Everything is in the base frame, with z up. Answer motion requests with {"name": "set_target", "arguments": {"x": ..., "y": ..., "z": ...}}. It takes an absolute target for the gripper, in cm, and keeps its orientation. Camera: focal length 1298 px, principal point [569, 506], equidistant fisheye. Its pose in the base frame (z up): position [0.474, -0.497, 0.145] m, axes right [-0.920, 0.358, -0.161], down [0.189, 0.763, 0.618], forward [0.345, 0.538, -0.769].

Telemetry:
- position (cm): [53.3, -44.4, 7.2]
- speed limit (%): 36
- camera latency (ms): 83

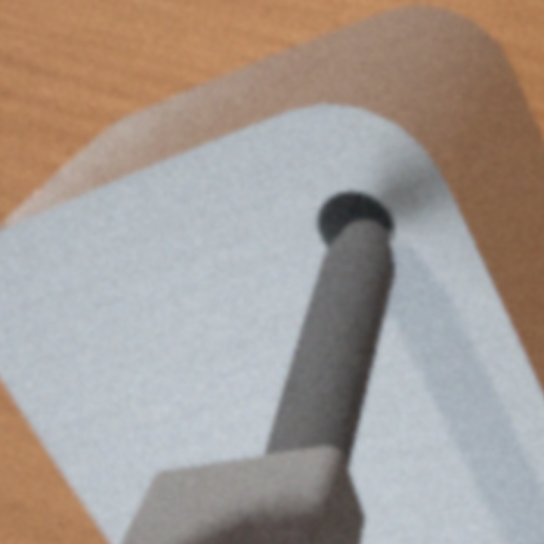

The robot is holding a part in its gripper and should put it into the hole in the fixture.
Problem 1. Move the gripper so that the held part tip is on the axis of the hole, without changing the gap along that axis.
{"name": "set_target", "arguments": {"x": 53.6, "y": -44.4, "z": 7.2}}

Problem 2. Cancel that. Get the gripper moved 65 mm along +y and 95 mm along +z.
{"name": "set_target", "arguments": {"x": 53.3, "y": -37.9, "z": 16.7}}
